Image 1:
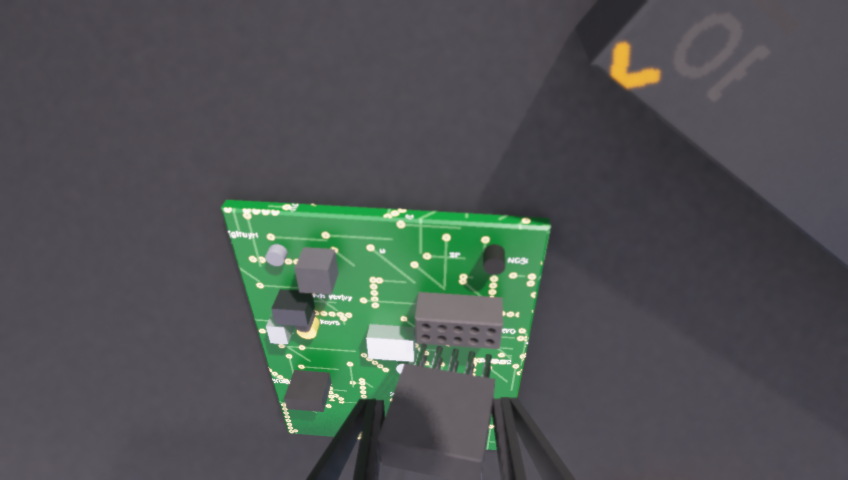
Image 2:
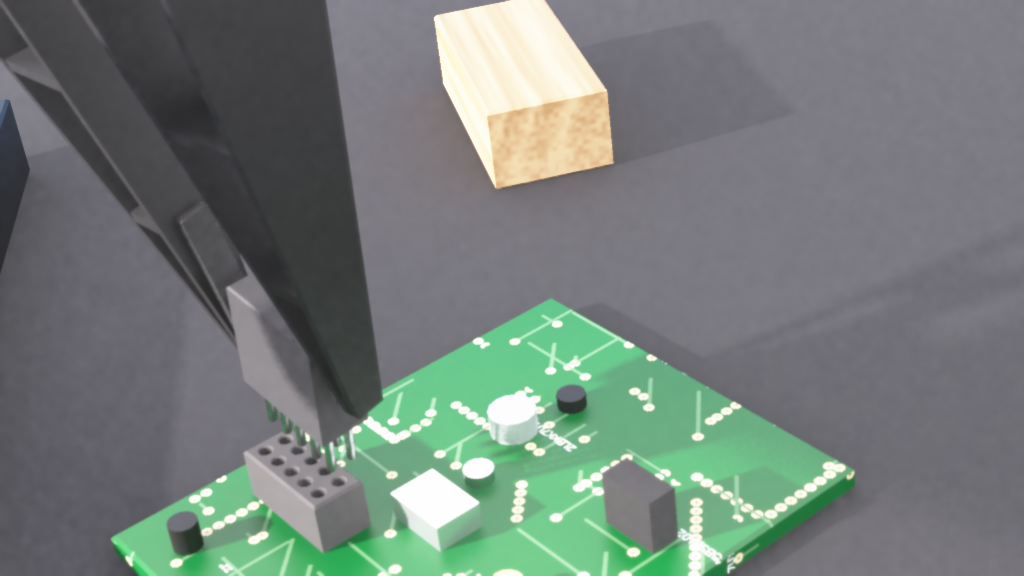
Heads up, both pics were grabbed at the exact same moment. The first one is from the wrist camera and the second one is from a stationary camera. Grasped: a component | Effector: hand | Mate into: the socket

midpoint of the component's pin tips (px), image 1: [455, 356]
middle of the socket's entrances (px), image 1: [458, 335]
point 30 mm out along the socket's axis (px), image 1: [450, 467]
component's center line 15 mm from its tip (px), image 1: [441, 415]
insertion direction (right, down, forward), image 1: [0.08, -0.63, 0.78]
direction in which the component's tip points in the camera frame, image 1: [0.23, -0.58, 0.78]
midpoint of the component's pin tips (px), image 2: [311, 437]
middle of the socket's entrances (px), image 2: [301, 465]
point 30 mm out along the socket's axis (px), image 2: [263, 291]
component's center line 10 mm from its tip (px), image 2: [303, 386]
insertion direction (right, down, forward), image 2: [0.11, 0.84, 0.54]
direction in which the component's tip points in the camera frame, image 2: [0.04, 0.76, 0.65]
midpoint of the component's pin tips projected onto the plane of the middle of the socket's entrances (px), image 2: [316, 458]
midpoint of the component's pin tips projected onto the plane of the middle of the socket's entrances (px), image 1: [456, 342]
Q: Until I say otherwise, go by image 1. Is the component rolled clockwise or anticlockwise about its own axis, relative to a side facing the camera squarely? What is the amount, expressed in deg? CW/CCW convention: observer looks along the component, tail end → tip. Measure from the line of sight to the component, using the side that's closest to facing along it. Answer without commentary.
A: 9° anticlockwise
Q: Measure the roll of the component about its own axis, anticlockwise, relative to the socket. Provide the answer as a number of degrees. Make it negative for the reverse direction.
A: 2
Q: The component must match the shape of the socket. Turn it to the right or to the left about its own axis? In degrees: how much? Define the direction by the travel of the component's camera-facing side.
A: 2° right
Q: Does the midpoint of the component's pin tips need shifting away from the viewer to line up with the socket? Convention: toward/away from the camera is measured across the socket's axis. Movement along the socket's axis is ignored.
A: no
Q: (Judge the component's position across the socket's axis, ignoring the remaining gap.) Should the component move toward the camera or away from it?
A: toward
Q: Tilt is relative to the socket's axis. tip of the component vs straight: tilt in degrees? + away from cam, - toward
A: +2°
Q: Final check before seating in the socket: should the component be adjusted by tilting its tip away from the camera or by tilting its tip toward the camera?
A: It should be adjusted by tilting its tip 2° toward the camera.
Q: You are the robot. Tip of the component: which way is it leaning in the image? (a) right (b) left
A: a
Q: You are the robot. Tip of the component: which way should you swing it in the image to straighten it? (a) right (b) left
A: b
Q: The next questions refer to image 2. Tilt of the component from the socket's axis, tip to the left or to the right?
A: left
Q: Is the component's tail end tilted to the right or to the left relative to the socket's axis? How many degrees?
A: 2° right
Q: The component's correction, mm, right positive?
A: -2.3 mm
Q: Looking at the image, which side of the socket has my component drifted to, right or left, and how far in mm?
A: Right, 2.3 mm
